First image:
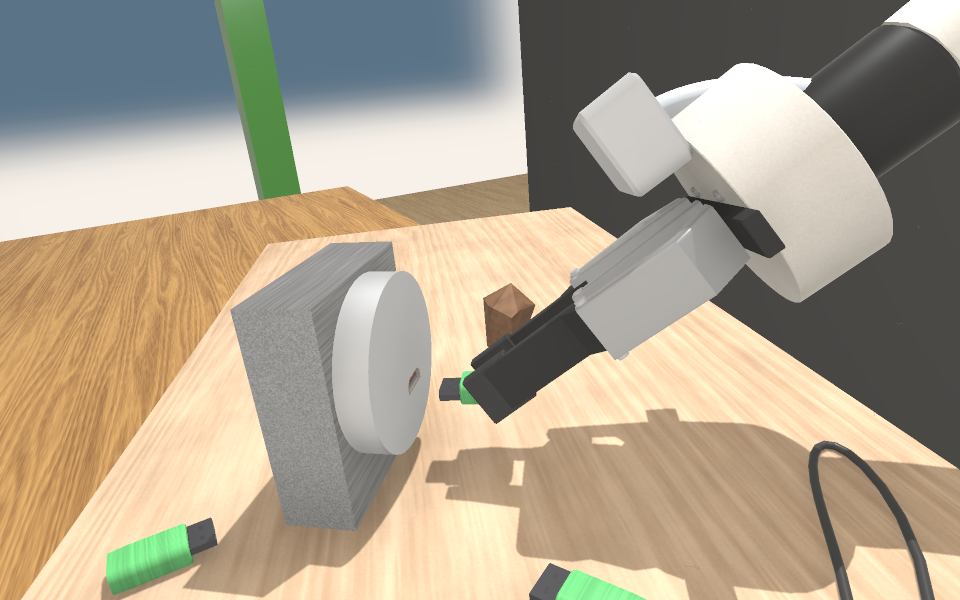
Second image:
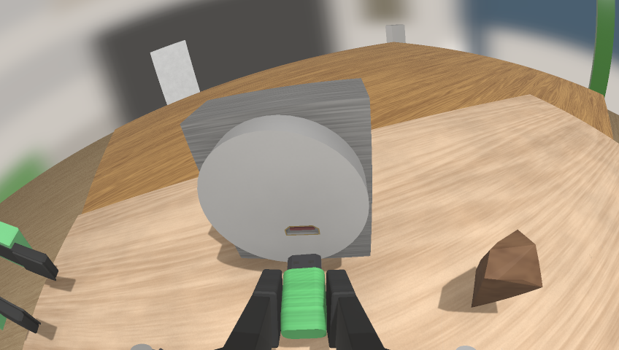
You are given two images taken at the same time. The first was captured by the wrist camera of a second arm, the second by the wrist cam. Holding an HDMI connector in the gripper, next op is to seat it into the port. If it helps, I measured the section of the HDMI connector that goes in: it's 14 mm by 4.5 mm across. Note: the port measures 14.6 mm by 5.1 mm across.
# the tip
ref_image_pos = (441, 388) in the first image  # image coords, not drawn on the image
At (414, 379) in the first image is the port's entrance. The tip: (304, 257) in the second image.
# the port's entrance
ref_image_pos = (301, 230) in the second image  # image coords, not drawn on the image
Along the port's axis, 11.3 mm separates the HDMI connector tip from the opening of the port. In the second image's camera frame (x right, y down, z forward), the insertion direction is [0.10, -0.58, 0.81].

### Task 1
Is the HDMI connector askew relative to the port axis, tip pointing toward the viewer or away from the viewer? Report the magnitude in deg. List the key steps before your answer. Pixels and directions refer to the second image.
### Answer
Tip at (304, 257)
30 mm back along its center line: (304, 322)
If it were straight, that would be at (296, 322)
The difference has a component of 0.8 px toward the viewer
At about 0.98 px/mm, that's 0.8 / 0.98 = 0.8 mm
Its rear end leans asin(0.8 / 30) = 2° that way, so its tip points away from the viewer
Final answer: 2° away
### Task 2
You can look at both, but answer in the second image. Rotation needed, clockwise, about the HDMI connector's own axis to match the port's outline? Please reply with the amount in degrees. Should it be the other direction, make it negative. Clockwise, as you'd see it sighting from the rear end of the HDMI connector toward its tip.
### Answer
-2
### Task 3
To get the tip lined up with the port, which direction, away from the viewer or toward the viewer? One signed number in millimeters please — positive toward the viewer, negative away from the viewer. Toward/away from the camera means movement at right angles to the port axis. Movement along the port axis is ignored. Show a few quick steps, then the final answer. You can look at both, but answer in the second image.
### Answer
The second image: tip at (304, 257), port at (301, 230)
The first image: tip at (441, 388), port at (414, 379)
Let g be the gap along the axis, d the offset away from the second image's camera, and s the offset to the right in the second image
s ≈ 2.6 mm
In the second image it looks 11.3 mm out along the axis: 0.75 g + 0.66 d - 0.01 s = 11.3
In the first image it looks 3.4 mm across the axis (down is positive): 0.96 d - 0.28 s = 3.4
Solving: g = 11.3 mm, d = 4.3 mm
Final answer: 4.3
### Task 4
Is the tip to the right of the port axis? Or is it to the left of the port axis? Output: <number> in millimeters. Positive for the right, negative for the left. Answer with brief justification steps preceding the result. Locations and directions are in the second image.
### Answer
Tip at (304, 257), port at (301, 230)
Gap along the axis ≈ 11.3 mm
Pushed straight in, it lands at (306, 237)
Its miss has a component of 5.7 px to the right
Scale that way ≈ 2.23 px/mm
Offset = 5.7 / 2.23 = 2.6 mm
Final answer: 2.6
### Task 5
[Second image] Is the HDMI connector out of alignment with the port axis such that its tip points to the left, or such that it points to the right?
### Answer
left
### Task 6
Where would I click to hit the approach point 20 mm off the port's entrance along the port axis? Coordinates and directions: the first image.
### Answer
(459, 380)
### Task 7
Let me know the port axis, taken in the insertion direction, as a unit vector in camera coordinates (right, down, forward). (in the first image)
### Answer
[-0.98, 0.01, 0.22]
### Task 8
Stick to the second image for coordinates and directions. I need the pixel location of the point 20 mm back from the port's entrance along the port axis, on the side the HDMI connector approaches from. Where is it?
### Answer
(296, 267)
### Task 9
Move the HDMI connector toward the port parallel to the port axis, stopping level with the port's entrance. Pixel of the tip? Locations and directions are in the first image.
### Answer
(416, 387)
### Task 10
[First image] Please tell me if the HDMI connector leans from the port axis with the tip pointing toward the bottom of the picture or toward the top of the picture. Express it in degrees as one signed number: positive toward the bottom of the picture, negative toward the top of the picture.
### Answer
3
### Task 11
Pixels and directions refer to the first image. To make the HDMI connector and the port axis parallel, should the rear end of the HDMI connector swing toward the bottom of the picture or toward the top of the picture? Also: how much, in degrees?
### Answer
3° down
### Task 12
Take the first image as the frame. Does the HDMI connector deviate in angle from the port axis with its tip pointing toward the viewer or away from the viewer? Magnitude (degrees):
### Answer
5° toward
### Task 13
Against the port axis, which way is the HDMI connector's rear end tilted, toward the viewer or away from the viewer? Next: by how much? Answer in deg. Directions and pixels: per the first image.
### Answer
5° away
